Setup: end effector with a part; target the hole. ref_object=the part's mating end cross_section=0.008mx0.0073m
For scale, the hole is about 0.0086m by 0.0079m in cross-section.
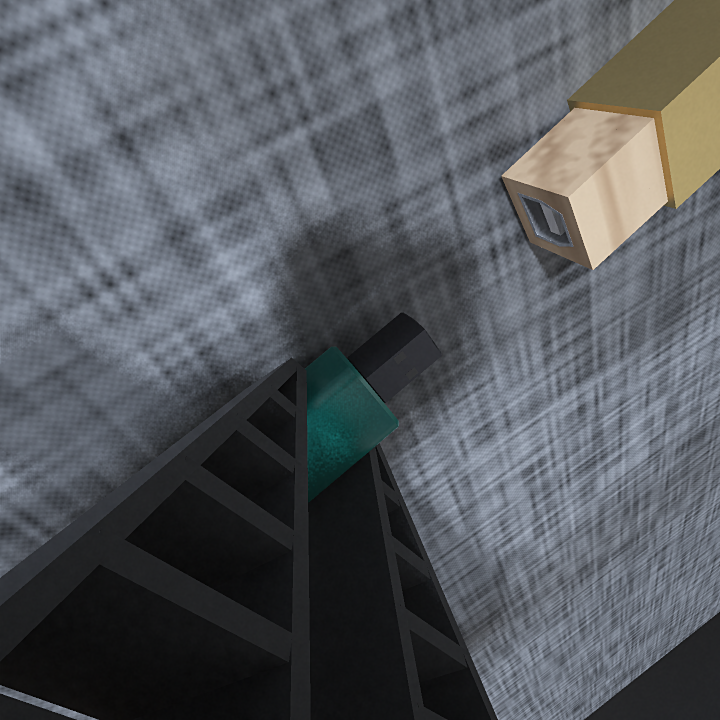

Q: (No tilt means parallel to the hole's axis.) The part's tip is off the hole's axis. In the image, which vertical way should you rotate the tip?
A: Up
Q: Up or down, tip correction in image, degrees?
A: Up 2.7°
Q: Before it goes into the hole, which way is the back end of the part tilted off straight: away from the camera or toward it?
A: The back end is tilted 3.0° toward the camera.
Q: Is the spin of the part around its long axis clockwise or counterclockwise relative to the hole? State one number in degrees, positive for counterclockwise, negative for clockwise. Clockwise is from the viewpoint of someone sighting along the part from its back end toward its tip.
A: 13.3
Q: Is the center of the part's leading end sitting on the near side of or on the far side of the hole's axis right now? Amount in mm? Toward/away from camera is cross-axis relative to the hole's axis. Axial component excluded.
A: 0 mm
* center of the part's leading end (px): (424, 335)
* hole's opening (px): (546, 222)
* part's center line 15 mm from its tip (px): (352, 395)
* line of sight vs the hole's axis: 66.4 deg
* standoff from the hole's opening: 26 mm
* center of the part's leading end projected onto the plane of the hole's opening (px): (546, 222)
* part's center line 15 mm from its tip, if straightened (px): (355, 398)
